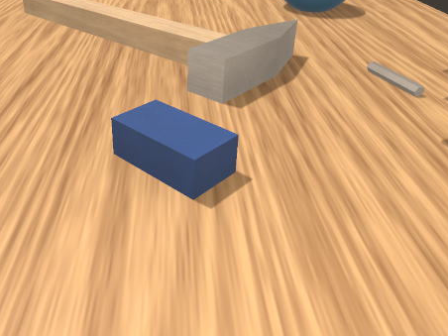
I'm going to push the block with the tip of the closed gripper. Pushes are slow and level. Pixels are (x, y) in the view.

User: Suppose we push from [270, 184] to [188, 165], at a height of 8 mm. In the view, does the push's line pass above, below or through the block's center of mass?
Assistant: Below it

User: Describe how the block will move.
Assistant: It slides, and turns clockwise by about 20° (seen from above).
